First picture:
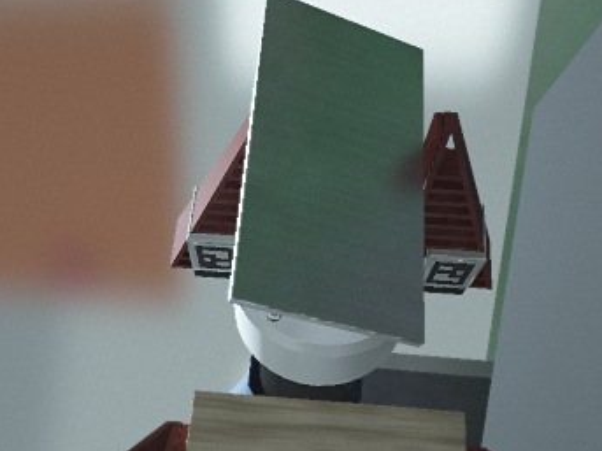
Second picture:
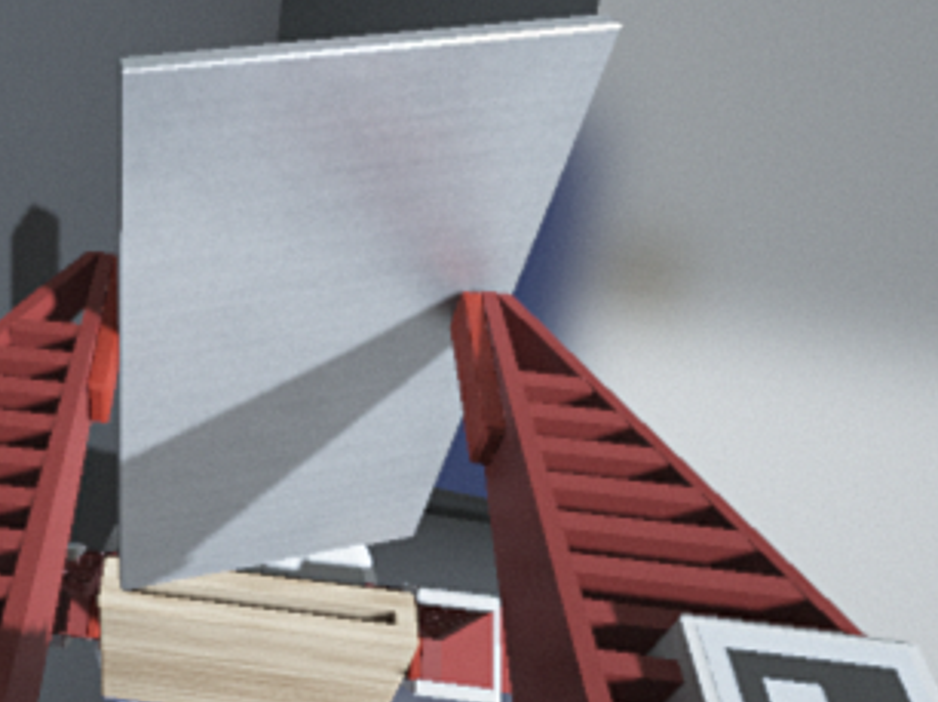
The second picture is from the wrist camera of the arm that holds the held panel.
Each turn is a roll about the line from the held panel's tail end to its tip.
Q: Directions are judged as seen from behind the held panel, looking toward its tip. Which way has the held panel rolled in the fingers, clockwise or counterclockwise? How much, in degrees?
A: counterclockwise, 18.5 degrees

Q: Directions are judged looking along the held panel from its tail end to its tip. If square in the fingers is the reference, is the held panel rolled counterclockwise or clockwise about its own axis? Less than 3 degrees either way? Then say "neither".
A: counterclockwise

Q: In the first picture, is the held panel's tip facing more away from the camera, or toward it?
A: toward
